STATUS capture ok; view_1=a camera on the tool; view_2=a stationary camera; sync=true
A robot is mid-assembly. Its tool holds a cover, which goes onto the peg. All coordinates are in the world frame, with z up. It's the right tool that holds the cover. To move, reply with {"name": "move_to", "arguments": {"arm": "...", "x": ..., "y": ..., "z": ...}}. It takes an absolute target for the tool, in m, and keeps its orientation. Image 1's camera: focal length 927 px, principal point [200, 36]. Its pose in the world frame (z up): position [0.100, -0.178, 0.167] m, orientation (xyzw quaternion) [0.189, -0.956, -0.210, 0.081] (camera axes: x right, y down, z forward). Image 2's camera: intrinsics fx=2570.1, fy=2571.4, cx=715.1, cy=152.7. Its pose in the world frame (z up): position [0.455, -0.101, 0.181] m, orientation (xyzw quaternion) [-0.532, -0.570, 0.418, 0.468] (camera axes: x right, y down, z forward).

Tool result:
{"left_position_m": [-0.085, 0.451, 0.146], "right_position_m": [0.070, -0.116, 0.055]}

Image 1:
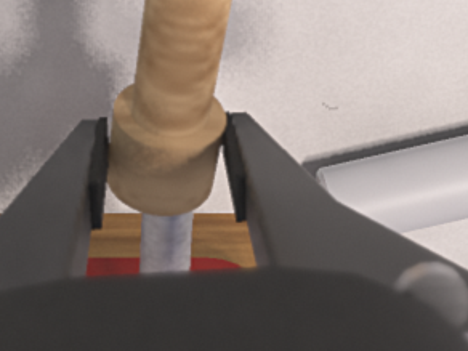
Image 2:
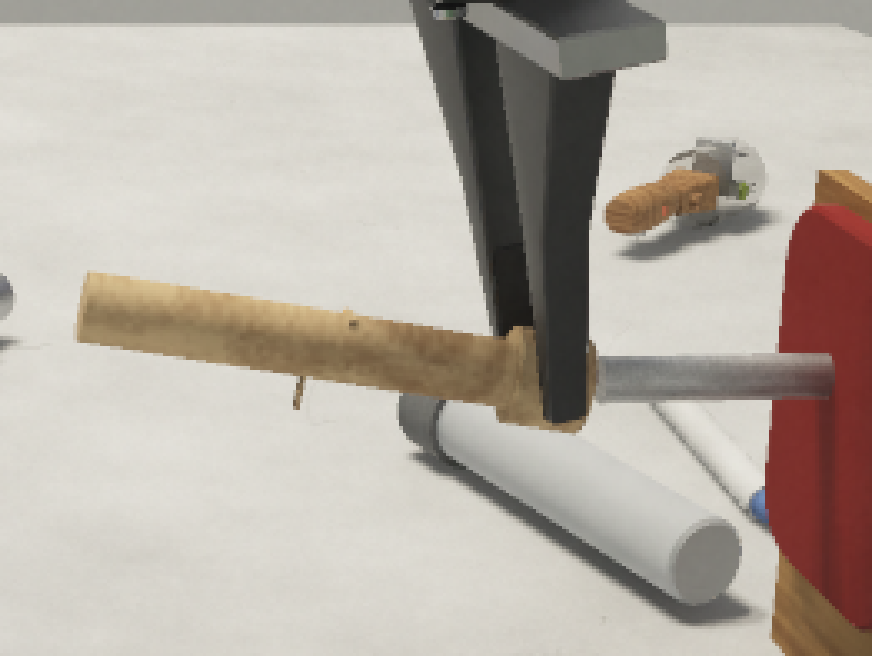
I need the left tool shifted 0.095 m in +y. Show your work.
Now at [-0.085, 0.451, 0.146]
Move by [0.000, 0.095, 0.000]
x: -0.085 + 0.000 = -0.085
y: 0.451 + 0.095 = 0.546
z: 0.146 + 0.000 = 0.146
Answer: {"name": "move_to", "arguments": {"arm": "left", "x": -0.085, "y": 0.546, "z": 0.146}}
